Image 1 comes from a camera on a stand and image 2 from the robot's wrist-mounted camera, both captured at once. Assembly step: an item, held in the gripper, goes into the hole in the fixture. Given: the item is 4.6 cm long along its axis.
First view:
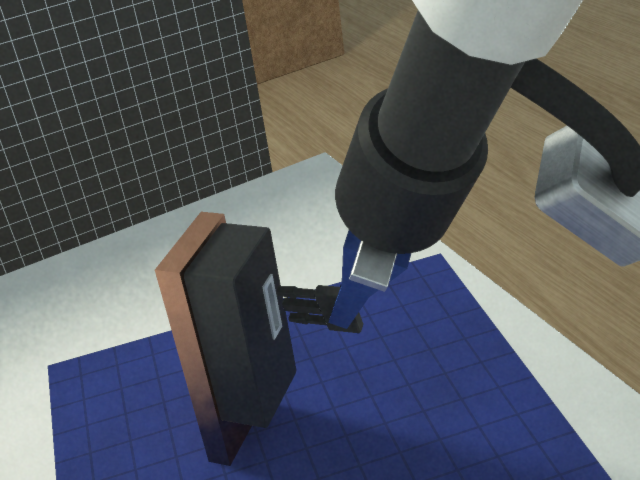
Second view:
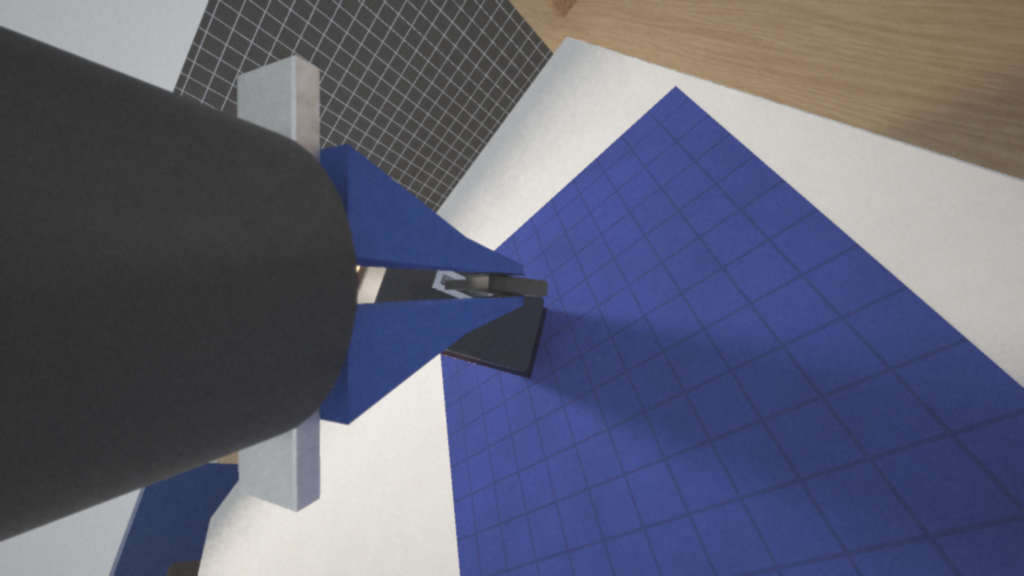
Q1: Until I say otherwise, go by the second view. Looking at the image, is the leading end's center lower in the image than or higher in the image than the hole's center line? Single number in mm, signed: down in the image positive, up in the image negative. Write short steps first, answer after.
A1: Leading end at (468, 287), hole at (465, 289)
Gap along the axis ≈ 7.7 mm
Pushed straight in, it lands at (460, 287)
Its miss has a component of 1.9 px up in the image
Scale that way ≈ 1.68 px/mm
Offset = 1.9 / 1.68 = 1.1 mm
Answer: -1.1
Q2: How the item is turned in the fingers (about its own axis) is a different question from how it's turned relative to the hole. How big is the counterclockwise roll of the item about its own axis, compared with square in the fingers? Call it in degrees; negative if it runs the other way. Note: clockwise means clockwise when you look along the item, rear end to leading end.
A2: -4
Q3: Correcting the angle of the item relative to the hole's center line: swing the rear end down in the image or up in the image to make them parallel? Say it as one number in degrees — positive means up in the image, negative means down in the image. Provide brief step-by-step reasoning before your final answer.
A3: Leading end at (468, 287)
30 mm back along its center line: (500, 286)
If it were straight, that would be at (502, 287)
The difference has a component of 0.8 px up in the image
At about 1.94 px/mm, that's 0.8 / 1.94 = 0.4 mm
Its rear end leans asin(0.4 / 30) = 1° that way, so its leading end points down in the image
Answer: -1
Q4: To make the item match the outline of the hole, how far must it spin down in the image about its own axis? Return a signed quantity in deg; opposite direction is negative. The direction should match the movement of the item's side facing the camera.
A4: -16
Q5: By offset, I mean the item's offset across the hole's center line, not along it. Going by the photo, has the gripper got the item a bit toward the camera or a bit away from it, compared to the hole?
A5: A bit toward the camera, 3.5 mm.
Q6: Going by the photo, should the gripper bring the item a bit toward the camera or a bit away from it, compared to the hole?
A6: A bit away from the camera, 3.5 mm.
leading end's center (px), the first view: (284, 304)
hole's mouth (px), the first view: (273, 307)
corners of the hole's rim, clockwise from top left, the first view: (271, 281), (279, 325), (275, 332), (267, 287)
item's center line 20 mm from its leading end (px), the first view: (314, 307)
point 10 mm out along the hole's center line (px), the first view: (288, 309)
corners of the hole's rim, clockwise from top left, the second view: (443, 273), (488, 293), (485, 303), (440, 283)
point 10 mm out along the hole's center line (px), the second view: (475, 289)
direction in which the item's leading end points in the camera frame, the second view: [-0.64, 0.01, 0.77]
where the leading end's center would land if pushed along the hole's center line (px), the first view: (272, 302)
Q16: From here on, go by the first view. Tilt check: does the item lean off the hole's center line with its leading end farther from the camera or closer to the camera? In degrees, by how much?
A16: 2° farther
